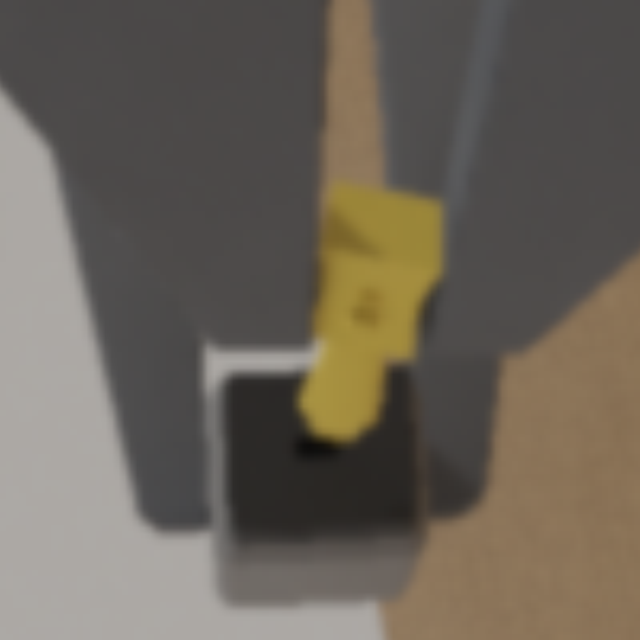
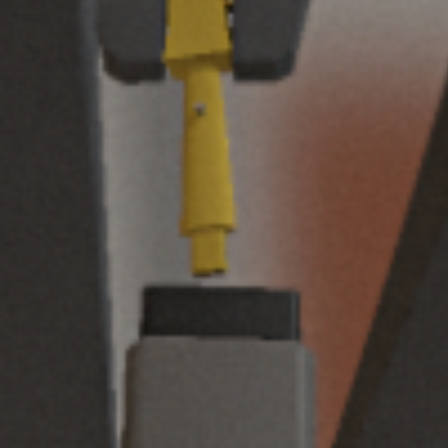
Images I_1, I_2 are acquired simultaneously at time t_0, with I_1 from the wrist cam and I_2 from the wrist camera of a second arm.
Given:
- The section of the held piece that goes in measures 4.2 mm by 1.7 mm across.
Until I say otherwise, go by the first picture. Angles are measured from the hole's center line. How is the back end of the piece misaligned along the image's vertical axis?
Tilted up

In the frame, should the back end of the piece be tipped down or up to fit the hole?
down

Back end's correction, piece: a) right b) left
b

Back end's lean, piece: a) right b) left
a

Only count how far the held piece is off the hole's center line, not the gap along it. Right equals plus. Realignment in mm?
-1 mm

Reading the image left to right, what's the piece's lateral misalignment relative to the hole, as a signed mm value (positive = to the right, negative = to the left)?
+1 mm

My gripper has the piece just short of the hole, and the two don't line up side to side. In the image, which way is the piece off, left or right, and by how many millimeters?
Right, 1 mm
